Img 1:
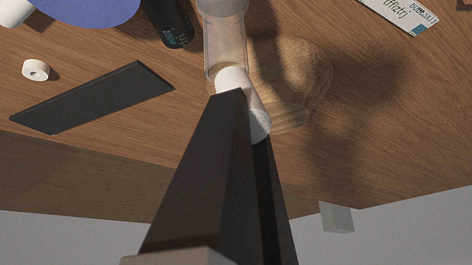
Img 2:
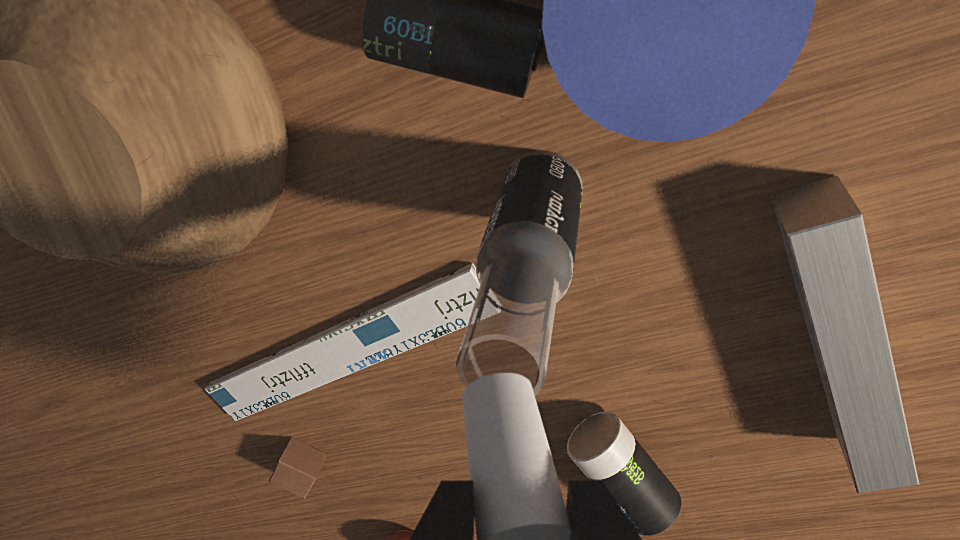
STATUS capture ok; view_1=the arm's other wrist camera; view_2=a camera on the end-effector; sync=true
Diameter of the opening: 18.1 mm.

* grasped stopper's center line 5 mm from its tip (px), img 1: (233, 87)
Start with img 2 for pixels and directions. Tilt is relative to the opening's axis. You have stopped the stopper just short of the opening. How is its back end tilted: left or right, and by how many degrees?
Right, 20°
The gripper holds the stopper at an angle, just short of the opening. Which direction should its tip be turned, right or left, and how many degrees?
Right, 20 degrees
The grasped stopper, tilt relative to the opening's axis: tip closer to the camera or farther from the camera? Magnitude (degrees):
14 degrees closer
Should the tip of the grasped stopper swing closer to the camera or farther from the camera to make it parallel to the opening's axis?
farther
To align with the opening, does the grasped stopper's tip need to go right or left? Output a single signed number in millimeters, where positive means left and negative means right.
0.4
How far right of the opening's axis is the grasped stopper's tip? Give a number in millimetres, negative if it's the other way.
0.4
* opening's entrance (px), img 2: (500, 370)
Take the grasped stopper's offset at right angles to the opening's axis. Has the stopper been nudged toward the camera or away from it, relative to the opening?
Away from it
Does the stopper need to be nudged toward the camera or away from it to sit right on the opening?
Toward it
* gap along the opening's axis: 5.3 mm
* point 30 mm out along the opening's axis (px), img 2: (477, 469)
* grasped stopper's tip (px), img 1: (231, 81)
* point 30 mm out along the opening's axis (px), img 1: (230, 130)
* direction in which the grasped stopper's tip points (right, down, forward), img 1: [-0.20, -0.64, 0.74]
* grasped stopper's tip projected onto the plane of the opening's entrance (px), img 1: (230, 71)
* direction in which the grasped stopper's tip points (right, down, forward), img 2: [-0.15, -0.74, 0.66]
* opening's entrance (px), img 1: (226, 73)
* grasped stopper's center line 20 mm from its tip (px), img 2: (512, 475)
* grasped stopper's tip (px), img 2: (497, 392)
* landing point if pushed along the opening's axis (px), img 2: (500, 377)
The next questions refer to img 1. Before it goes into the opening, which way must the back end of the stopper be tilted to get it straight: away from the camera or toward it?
The back end must be tilted 23° away from the camera.
